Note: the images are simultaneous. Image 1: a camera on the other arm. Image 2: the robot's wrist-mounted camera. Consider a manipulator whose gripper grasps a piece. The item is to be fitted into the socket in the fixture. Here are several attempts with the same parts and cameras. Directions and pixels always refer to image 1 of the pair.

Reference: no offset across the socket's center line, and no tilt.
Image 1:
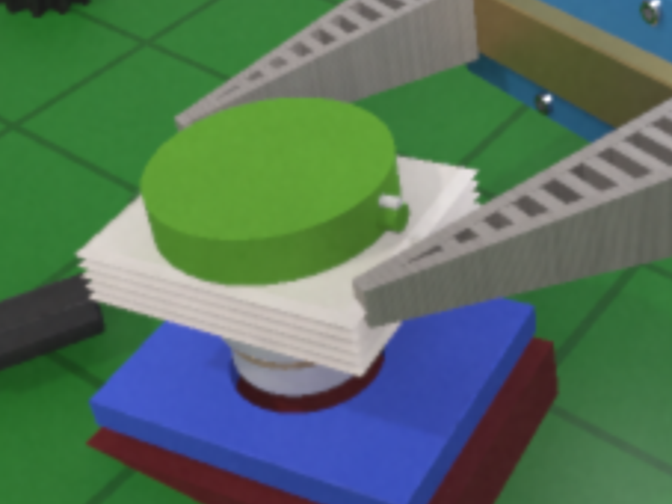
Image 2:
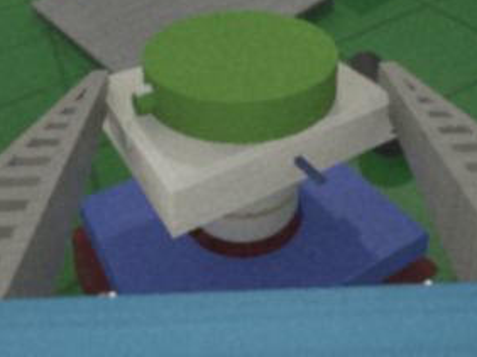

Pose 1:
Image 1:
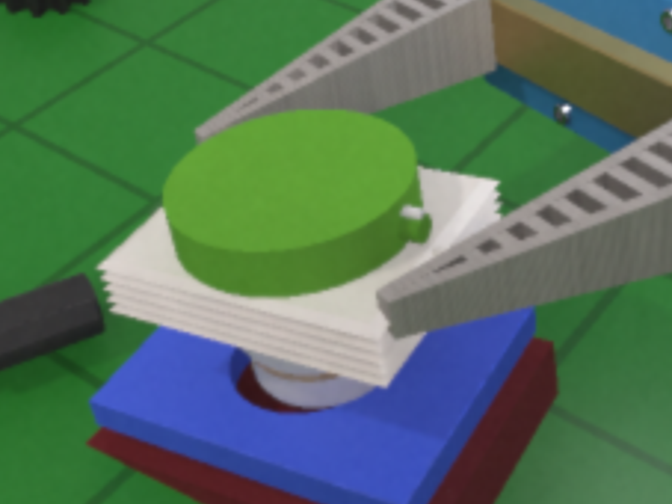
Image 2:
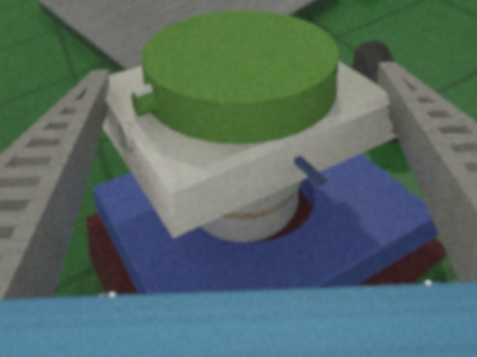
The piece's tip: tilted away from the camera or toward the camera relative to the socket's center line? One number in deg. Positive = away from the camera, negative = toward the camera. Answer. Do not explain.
-1

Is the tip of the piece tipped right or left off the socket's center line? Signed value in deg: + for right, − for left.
0

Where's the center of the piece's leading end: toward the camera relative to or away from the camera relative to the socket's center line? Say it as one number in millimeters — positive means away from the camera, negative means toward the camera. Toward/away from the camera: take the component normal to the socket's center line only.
-2.1

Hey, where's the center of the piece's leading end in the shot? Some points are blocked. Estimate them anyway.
(325, 359)

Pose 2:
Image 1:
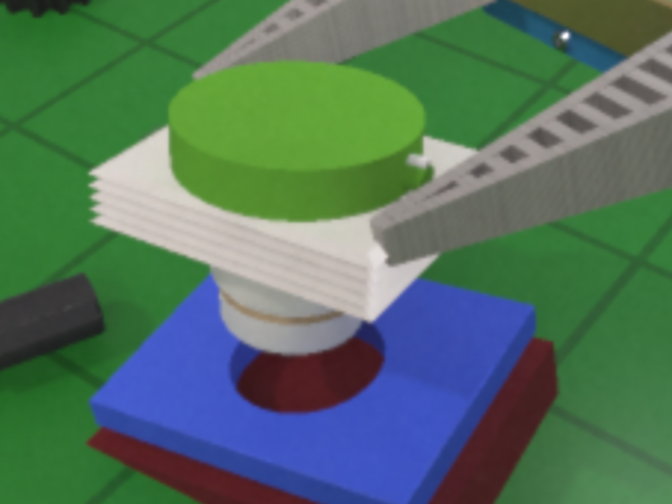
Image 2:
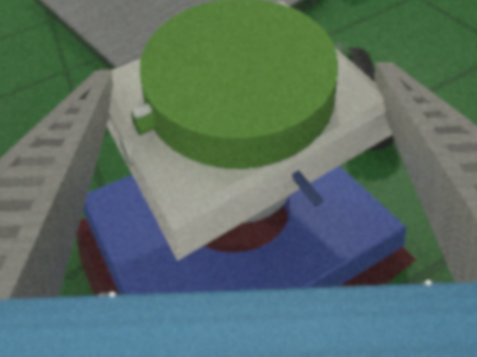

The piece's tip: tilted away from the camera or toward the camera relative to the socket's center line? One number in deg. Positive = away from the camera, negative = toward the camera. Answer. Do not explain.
-4

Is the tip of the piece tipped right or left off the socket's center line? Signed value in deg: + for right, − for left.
-11

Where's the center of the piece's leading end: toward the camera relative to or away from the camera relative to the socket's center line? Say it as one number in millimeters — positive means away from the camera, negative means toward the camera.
2.3

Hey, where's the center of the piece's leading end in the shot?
(292, 313)

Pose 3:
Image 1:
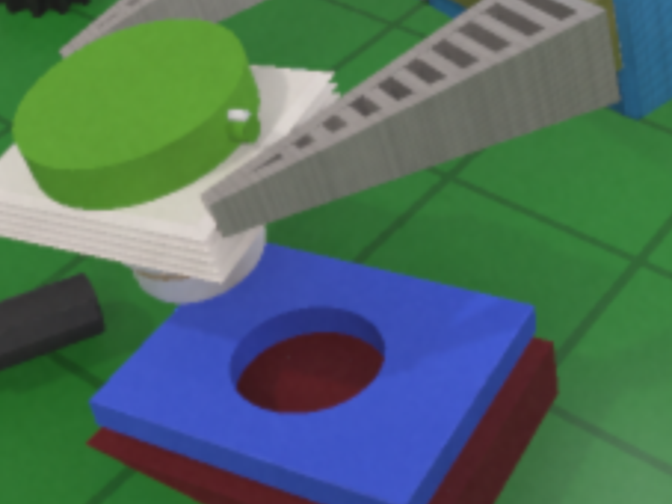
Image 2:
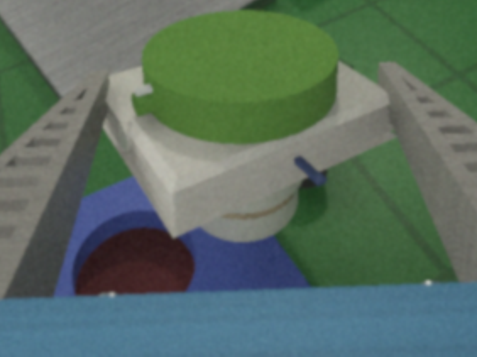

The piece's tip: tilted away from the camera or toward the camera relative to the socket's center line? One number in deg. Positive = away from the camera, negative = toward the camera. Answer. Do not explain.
4

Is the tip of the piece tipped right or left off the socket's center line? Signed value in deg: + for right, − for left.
8

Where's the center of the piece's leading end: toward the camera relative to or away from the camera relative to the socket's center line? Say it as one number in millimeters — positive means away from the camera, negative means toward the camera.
23.4

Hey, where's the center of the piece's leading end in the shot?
(202, 256)

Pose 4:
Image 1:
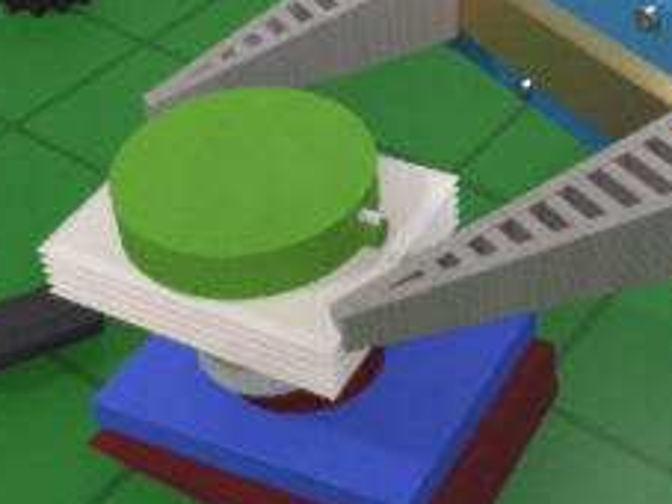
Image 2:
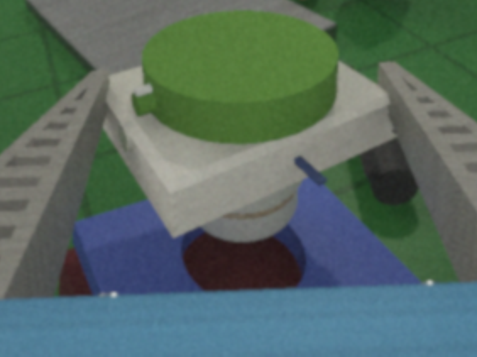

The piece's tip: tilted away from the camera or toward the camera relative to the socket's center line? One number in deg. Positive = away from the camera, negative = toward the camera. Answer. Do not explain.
6

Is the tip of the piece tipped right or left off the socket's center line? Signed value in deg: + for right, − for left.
-3

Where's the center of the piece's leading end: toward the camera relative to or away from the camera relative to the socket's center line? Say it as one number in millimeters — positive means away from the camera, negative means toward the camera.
-3.4

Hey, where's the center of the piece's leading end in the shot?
(270, 342)

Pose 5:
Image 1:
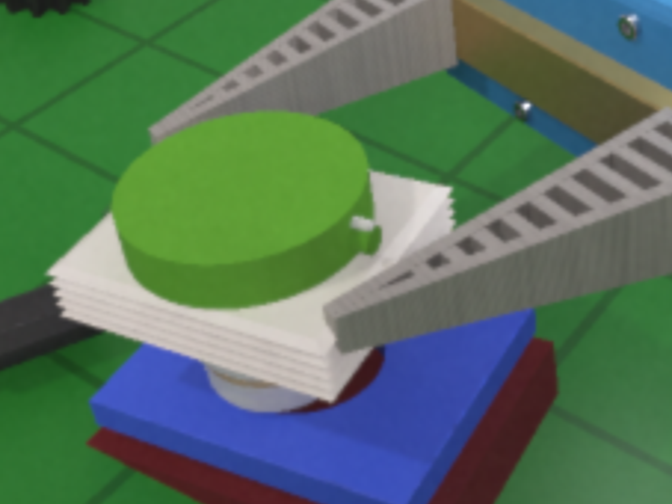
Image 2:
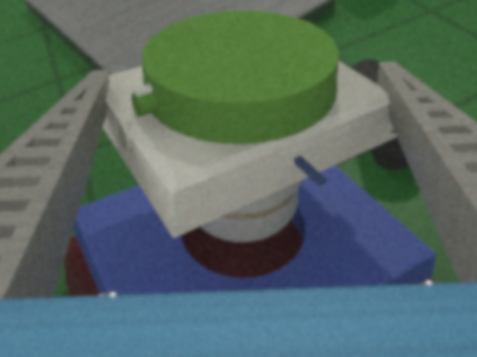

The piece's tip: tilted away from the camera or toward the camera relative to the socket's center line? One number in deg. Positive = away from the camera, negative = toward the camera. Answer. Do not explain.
2

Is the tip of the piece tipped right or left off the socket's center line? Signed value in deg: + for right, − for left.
0

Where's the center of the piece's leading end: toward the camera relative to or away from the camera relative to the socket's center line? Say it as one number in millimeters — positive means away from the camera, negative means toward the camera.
-1.9

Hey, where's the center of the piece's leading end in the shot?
(279, 362)
